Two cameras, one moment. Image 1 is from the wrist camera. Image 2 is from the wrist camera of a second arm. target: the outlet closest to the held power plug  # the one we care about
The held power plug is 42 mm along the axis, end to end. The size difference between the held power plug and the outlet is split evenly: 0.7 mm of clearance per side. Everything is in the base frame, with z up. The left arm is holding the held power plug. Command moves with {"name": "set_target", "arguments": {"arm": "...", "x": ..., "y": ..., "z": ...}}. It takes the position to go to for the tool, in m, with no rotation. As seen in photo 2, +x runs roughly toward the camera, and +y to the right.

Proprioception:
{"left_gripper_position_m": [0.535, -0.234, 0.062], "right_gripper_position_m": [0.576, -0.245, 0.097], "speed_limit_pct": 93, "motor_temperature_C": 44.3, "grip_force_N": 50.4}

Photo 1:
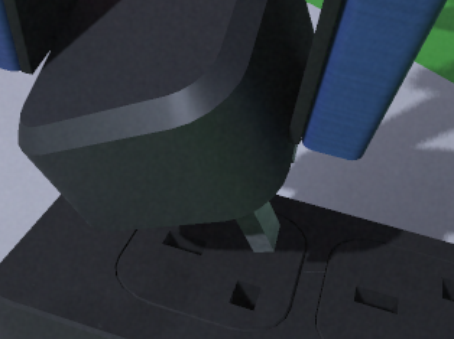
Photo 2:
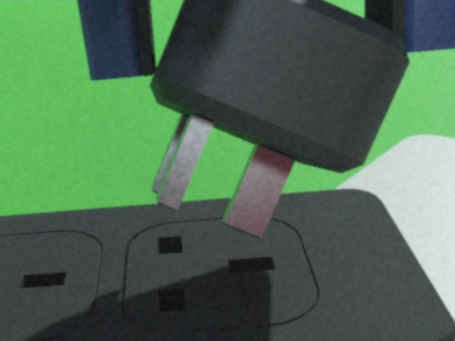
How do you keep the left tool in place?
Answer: {"name": "set_target", "arguments": {"arm": "left", "x": 0.535, "y": -0.234, "z": 0.062}}
